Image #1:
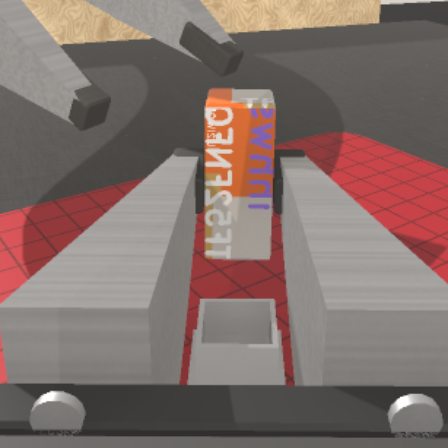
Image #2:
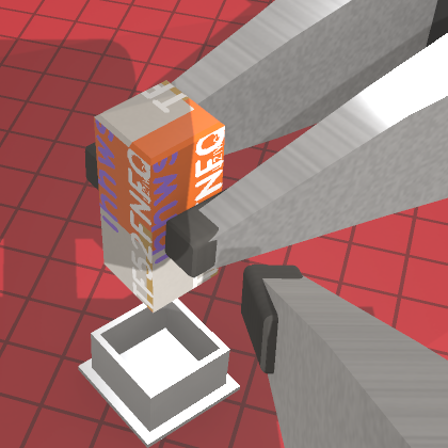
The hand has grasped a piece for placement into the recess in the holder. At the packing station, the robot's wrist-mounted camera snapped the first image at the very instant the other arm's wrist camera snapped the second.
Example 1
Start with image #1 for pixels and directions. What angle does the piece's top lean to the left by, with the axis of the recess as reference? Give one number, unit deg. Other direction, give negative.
-1

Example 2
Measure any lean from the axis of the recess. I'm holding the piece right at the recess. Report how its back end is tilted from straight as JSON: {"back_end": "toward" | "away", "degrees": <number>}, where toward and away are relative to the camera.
{"back_end": "away", "degrees": 2}
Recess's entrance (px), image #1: [237, 321]
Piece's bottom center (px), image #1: [237, 245]
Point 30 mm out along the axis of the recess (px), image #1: [238, 209]
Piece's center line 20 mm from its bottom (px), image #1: [239, 164]
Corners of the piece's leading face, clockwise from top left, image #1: [210, 232], [264, 233], [266, 260], [208, 259]
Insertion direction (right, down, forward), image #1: [-0.01, 0.94, 0.34]
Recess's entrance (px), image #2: [159, 341]
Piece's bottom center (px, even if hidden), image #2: [160, 271]
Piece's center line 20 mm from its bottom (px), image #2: [159, 190]
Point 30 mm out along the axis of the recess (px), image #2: [164, 232]
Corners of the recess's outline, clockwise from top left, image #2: [100, 334], [166, 295], [220, 348], [152, 390]
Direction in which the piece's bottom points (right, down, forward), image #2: [0.06, 0.68, 0.73]
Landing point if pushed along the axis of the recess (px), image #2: [157, 342]
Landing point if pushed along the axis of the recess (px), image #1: [237, 320]

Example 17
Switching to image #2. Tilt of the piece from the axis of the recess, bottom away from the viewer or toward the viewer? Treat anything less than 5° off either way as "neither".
neither

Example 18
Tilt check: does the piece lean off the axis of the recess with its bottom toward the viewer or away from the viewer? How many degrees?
1° away
